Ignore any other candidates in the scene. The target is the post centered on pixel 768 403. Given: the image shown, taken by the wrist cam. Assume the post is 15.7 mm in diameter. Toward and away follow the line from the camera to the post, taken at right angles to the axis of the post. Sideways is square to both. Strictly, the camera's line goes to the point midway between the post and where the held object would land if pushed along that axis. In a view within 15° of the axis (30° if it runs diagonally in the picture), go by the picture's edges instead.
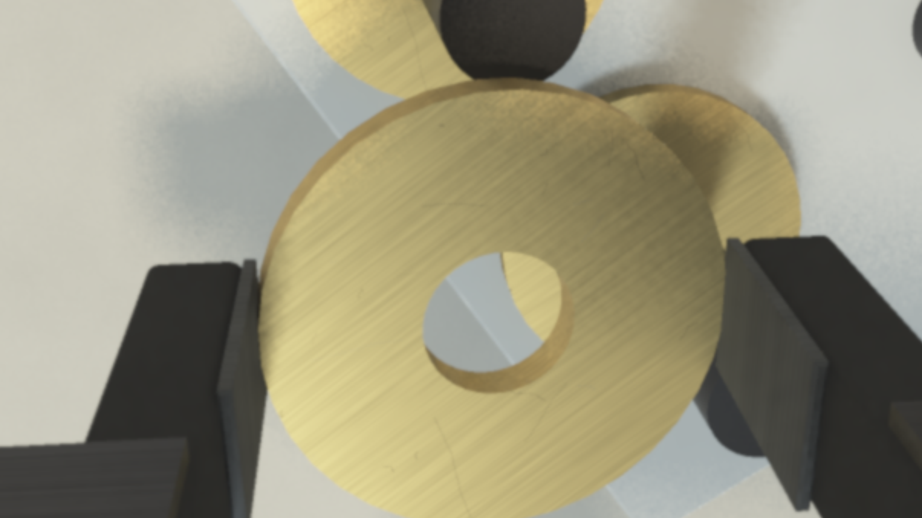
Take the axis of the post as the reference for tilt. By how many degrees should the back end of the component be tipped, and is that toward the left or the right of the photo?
4°, toward the left.
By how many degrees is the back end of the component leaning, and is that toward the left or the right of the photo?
4°, toward the right.
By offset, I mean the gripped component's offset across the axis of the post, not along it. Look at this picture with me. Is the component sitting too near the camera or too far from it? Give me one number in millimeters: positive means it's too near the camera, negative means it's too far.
+35.4 mm
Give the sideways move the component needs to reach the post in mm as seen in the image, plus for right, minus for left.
+22.6 mm
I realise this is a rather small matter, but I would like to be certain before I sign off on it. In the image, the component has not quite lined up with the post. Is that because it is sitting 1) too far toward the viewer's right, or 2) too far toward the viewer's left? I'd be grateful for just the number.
2
